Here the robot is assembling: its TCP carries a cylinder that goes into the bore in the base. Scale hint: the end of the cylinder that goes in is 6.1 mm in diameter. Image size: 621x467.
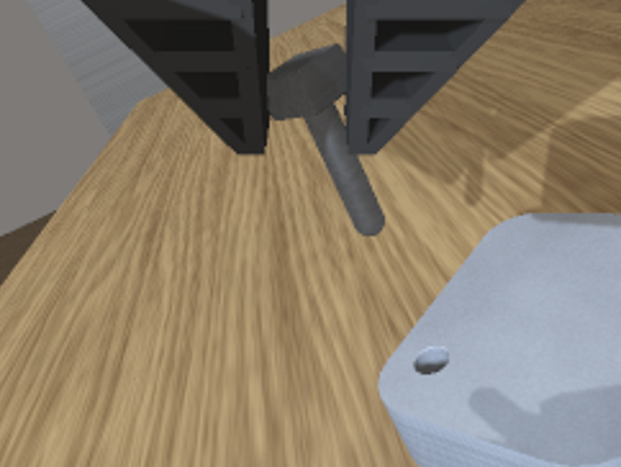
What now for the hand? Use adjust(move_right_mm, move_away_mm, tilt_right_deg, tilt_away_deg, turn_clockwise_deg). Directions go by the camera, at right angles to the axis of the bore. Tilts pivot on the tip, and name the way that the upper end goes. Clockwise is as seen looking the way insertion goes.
adjust(-0.2, -1.6, 0, 0, 0)
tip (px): (374, 233)
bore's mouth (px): (431, 359)
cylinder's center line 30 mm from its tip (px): (311, 93)
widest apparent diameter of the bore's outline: 36 px
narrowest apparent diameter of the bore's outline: 24 px
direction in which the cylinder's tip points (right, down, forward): [0.40, 0.83, 0.38]
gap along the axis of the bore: 32 mm
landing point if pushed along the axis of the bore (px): (429, 354)
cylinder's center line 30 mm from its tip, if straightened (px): (311, 93)
